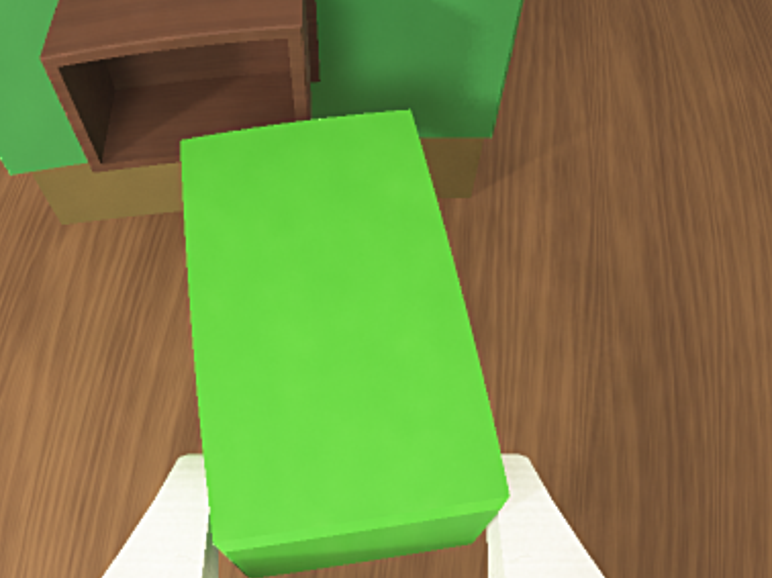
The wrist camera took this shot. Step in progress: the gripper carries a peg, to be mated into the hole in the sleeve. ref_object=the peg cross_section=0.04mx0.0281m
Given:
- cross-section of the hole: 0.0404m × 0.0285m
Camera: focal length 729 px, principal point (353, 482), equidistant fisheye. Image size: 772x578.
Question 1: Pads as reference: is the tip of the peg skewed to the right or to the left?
left
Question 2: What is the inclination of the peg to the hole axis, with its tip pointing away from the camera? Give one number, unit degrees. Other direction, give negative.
1
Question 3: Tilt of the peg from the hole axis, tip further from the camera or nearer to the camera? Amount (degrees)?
further, 1°
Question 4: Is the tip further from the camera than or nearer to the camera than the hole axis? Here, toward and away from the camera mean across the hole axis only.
further
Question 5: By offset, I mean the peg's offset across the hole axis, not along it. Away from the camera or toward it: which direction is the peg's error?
Away from the camera.
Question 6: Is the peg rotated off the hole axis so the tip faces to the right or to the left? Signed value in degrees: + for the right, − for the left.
-6
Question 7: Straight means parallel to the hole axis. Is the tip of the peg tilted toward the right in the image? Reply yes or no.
no
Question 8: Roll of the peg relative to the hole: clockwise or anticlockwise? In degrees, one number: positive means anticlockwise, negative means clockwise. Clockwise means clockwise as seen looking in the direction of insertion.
0
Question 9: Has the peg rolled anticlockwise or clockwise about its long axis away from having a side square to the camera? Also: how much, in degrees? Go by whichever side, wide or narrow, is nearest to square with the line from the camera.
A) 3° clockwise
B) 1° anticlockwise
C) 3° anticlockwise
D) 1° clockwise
A
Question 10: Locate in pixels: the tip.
(299, 168)
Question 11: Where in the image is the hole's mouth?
(183, 105)
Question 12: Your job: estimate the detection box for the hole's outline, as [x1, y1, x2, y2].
[57, 38, 298, 164]
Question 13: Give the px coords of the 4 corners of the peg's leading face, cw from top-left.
(188, 139), (402, 110), (394, 196), (211, 222)
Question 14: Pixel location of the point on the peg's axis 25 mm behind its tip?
(317, 277)
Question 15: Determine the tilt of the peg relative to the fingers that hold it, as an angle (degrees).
12°
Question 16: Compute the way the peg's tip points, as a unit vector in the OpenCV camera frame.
[-0.16, -0.95, 0.27]
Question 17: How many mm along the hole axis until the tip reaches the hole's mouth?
8 mm
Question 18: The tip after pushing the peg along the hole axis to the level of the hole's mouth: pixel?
(299, 135)
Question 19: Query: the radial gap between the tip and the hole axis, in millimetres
23 mm
